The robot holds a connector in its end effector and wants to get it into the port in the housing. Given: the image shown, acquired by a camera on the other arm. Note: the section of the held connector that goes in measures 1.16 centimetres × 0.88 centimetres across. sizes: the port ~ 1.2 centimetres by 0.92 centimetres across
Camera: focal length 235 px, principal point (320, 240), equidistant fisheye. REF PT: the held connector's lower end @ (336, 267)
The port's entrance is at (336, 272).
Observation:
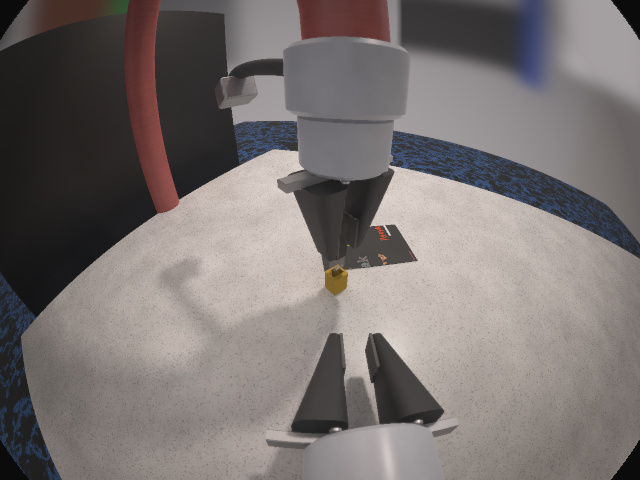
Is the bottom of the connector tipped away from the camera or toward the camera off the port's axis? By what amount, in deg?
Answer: 0°
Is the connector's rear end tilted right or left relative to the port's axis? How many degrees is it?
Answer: 0°
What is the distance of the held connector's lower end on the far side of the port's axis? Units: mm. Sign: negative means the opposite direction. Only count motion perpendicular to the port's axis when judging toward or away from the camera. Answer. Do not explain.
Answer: 0
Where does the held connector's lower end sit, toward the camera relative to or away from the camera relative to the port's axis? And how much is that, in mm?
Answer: 0 mm
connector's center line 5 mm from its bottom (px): (337, 263)
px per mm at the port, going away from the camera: 0.8
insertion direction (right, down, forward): [0.02, 0.79, 0.61]
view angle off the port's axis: 44°
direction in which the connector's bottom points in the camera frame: [0.01, 0.79, 0.62]
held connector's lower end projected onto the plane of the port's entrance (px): (336, 272)
